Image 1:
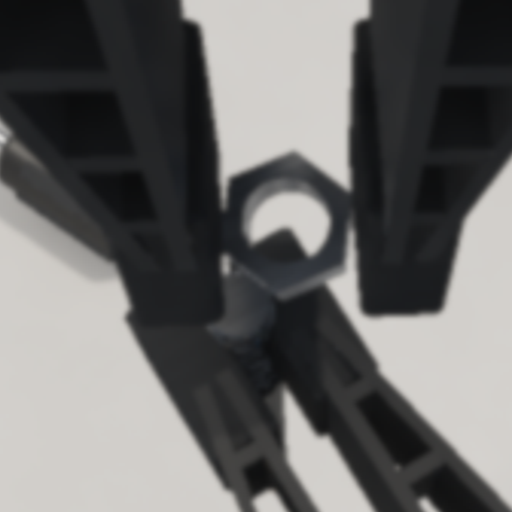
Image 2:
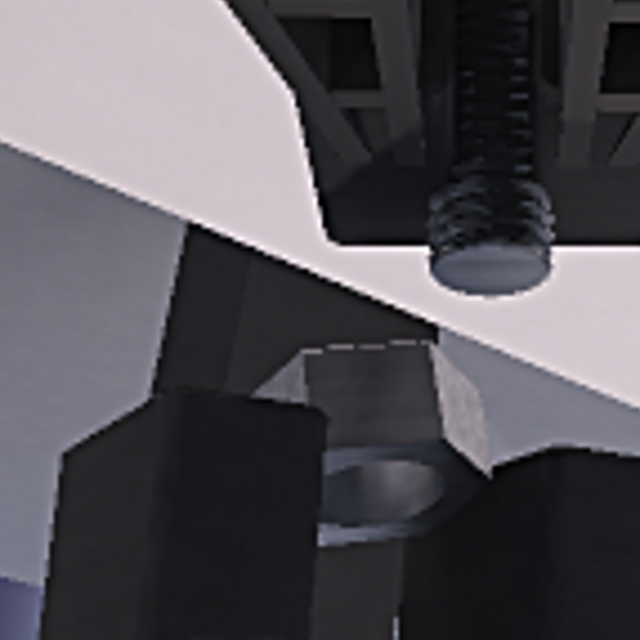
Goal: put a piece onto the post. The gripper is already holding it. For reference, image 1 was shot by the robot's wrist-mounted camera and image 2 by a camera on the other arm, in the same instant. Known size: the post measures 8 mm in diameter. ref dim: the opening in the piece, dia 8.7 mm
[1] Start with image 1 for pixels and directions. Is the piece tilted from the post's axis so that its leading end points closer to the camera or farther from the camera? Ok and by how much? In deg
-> farther, 10 degrees
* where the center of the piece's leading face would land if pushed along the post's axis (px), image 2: [361, 285]
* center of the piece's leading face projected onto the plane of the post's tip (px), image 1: [291, 256]
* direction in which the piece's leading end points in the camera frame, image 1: [-0.07, 0.04, 1.00]
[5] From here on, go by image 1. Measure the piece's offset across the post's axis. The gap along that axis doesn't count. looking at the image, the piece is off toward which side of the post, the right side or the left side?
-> the right side
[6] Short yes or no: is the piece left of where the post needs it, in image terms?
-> No
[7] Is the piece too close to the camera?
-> No.
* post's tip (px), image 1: [237, 303]
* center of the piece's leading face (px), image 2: [358, 396]
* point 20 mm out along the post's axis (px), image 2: [493, 580]
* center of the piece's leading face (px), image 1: [291, 232]
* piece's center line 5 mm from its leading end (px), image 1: [287, 224]
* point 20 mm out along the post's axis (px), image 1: [226, 242]
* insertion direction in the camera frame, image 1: [-0.14, 0.22, 0.97]
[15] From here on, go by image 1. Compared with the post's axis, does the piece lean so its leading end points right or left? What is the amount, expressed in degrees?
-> right, 5 degrees
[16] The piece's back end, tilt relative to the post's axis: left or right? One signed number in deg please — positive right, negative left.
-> -5
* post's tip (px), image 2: [490, 272]
